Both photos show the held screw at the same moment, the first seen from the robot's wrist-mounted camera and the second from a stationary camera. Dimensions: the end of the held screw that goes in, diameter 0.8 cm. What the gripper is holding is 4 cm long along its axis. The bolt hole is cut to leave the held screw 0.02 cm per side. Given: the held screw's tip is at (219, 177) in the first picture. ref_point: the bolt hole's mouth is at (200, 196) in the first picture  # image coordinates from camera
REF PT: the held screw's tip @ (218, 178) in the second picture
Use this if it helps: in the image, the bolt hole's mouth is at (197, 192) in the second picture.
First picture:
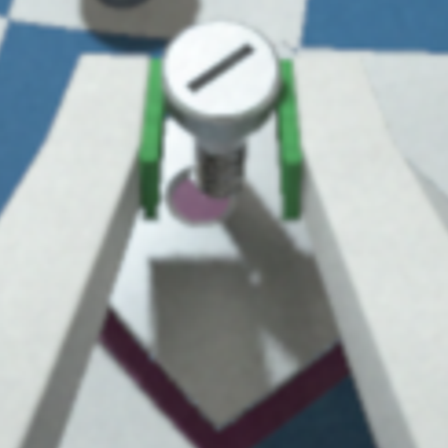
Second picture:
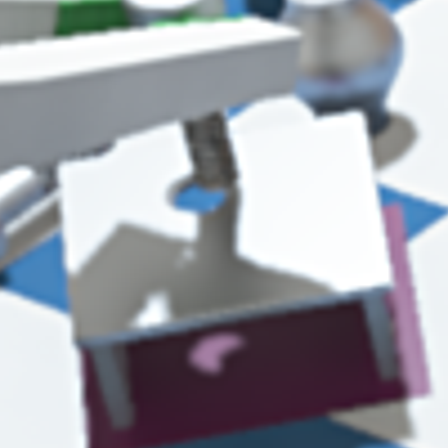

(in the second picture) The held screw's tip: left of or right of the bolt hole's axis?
right
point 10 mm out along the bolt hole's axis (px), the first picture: (199, 173)
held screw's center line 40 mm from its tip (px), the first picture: (221, 69)
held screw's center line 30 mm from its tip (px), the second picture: (181, 31)
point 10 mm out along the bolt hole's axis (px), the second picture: (185, 144)
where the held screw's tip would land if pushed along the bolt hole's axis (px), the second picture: (220, 187)
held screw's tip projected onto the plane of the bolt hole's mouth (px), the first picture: (219, 182)
